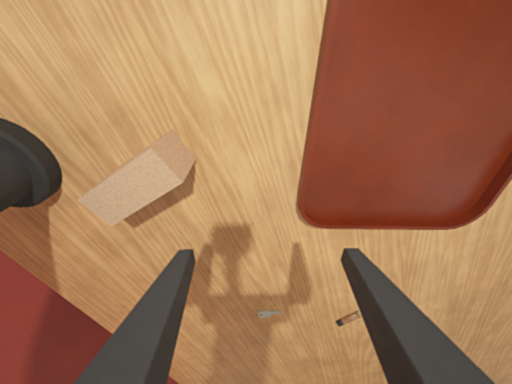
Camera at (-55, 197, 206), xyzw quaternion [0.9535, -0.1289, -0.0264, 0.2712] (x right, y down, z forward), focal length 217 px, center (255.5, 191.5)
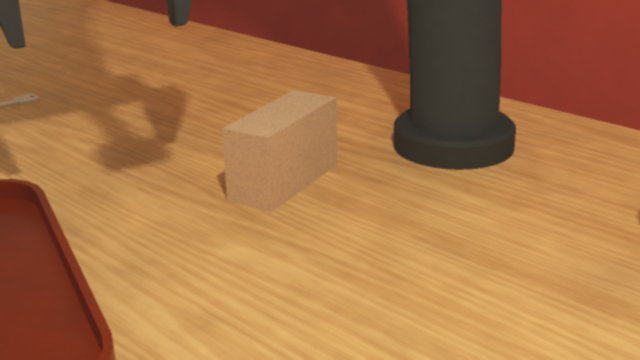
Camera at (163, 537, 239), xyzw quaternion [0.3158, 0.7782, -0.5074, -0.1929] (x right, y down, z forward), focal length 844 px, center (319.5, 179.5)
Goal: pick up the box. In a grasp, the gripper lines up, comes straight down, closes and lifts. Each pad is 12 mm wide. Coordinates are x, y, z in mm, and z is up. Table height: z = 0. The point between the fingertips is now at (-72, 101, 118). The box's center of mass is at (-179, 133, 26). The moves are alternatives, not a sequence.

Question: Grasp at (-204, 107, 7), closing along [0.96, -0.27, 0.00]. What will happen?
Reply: It slips out as the fingers close.

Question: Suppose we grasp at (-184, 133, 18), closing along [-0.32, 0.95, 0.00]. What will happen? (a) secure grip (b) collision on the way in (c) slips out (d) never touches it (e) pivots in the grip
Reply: a

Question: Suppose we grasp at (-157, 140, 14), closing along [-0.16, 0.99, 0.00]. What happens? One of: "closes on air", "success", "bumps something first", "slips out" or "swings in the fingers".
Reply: success
